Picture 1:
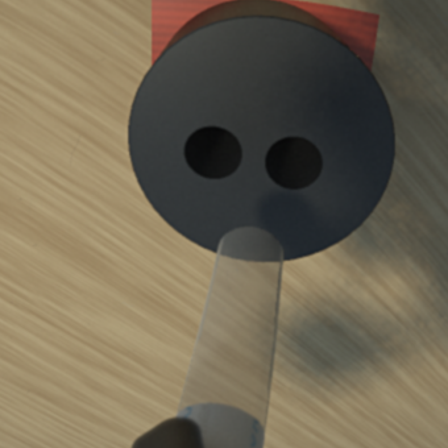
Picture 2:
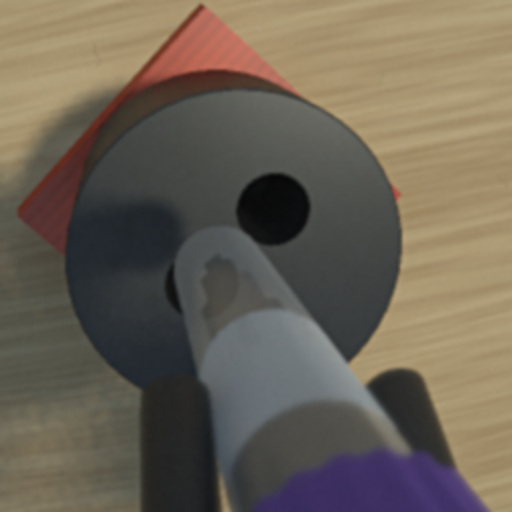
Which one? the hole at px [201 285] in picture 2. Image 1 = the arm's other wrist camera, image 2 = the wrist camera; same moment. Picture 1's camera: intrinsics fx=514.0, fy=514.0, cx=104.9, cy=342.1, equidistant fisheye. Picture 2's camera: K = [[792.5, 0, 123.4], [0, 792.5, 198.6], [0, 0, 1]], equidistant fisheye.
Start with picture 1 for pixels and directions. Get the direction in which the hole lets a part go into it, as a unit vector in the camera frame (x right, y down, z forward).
[0.24, -0.69, 0.69]
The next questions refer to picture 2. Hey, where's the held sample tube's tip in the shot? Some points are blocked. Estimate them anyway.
(218, 268)
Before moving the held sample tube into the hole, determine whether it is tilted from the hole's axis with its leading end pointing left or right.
left
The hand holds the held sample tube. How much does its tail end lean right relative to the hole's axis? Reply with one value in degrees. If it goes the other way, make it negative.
2
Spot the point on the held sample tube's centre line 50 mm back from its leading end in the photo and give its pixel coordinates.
(267, 372)
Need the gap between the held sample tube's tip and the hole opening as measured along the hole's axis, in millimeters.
32.5 mm
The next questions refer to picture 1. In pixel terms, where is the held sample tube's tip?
(250, 251)
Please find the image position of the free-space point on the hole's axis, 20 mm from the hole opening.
(299, 195)
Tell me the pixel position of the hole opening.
(293, 163)
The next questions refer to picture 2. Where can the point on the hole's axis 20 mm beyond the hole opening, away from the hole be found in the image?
(211, 319)
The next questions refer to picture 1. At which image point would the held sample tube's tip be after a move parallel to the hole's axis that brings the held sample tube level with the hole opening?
(251, 190)
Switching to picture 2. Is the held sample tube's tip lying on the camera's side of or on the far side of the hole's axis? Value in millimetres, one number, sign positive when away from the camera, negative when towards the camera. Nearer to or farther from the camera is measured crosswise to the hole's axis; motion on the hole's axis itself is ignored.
-14.5
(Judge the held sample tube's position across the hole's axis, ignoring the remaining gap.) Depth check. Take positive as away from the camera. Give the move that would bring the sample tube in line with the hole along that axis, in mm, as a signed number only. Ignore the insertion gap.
+14.5
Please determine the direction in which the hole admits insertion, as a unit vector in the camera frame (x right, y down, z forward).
[0.00, -0.24, 0.97]
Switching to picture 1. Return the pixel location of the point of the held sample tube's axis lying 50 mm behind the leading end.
(220, 426)
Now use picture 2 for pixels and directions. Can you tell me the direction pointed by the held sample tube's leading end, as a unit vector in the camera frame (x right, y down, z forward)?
[0.00, -0.15, 0.99]
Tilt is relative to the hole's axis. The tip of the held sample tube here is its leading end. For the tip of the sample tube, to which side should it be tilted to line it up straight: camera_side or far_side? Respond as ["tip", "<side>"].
["tip", "camera_side"]
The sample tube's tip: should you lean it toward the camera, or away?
toward
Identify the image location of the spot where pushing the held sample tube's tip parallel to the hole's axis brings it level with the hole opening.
(201, 219)
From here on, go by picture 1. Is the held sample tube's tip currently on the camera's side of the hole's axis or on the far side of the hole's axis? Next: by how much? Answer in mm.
far side, 7.9 mm
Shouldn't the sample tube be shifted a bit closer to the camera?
Yes
